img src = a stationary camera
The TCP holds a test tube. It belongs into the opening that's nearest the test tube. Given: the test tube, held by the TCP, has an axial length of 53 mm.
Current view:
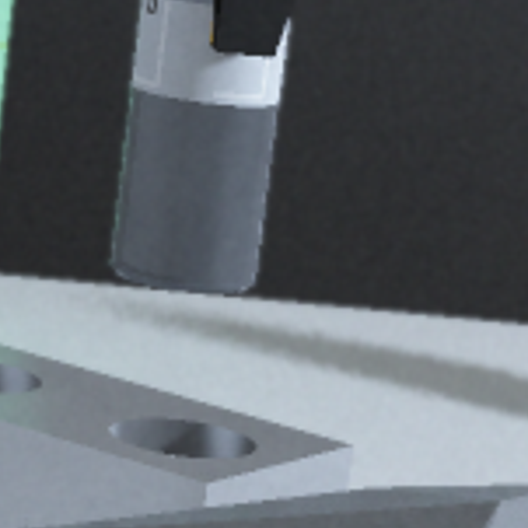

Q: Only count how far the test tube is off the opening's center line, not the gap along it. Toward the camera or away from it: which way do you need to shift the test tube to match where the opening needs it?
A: Away

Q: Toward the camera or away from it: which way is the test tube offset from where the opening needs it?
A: Toward

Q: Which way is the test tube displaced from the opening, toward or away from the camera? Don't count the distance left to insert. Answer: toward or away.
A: toward

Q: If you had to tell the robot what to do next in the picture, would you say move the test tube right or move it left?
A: I'd say move it right.
